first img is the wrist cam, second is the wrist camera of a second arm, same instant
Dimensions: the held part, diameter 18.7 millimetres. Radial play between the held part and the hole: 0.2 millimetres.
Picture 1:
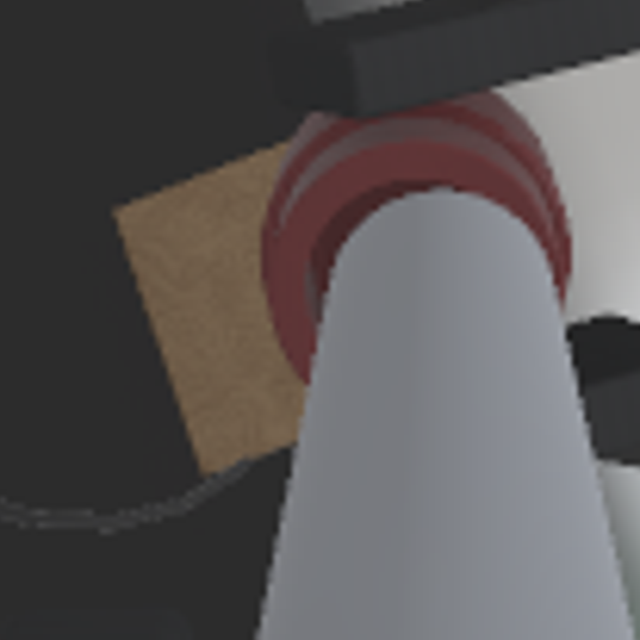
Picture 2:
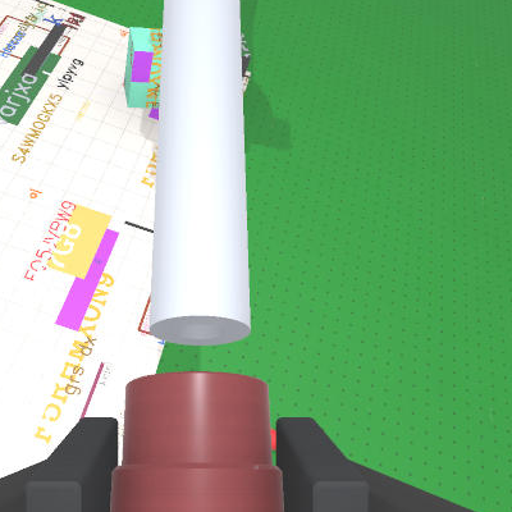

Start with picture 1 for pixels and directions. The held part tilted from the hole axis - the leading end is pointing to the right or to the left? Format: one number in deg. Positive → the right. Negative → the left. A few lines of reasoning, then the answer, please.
Leading end at (441, 302)
50 mm back along its center line: (443, 476)
If it were straight, that would be at (450, 481)
The difference has a component of 6.6 px to the left
At about 16.04 px/mm, that's 6.6 / 16.04 = 0.4 mm
Its tail end leans asin(0.4 / 50) = 0° that way
So: 0

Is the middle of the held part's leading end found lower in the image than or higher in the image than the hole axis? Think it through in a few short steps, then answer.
Leading end at (441, 302), hole at (416, 288)
Gap along the axis ≈ 9.5 mm
Pushed straight in, it lands at (440, 278)
Its miss has a component of 10.4 px toward the top of the picture
Scale that way ≈ 11.44 px/mm
Offset = 10.4 / 11.44 = 0.9 mm
So: Higher

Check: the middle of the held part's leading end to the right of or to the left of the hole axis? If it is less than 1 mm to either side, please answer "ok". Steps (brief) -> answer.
Leading end at (441, 302), hole at (416, 288)
Gap along the axis ≈ 9.5 mm
Pushed straight in, it lands at (440, 278)
Its miss has a component of 24.6 px to the right
Scale that way ≈ 11.62 px/mm
Offset = 24.6 / 11.62 = 2.1 mm
So: Right

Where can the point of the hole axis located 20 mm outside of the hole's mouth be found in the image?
(416, 344)

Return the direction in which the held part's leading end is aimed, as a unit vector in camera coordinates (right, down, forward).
[-0.01, -0.08, 1.00]

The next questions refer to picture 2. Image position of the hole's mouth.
(197, 386)

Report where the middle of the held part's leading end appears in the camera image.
(199, 331)

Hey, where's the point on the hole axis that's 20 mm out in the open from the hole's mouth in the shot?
(197, 283)

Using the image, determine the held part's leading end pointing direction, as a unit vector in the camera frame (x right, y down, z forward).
[-0.01, 0.92, -0.38]

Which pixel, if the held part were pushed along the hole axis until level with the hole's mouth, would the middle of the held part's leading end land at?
(199, 383)

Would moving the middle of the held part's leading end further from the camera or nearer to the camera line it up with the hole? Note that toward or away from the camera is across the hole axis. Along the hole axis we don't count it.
Further

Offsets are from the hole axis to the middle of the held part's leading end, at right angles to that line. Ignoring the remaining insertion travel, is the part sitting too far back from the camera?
No.
